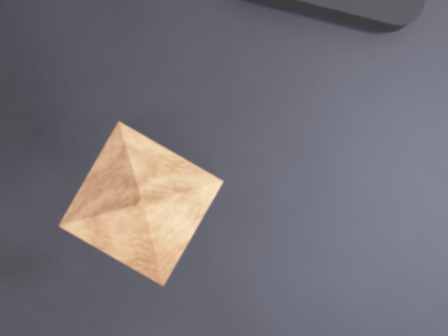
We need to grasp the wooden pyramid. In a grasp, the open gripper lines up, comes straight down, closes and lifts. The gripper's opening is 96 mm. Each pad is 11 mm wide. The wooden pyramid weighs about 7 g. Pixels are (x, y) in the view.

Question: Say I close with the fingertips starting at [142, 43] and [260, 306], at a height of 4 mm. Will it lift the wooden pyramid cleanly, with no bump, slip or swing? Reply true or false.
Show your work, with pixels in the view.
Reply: Way in: clear.
The fingers overlap it by 5 mm from their tips.
They meet a corner or a slope.
That's too steep for friction to hold.
Answer: false
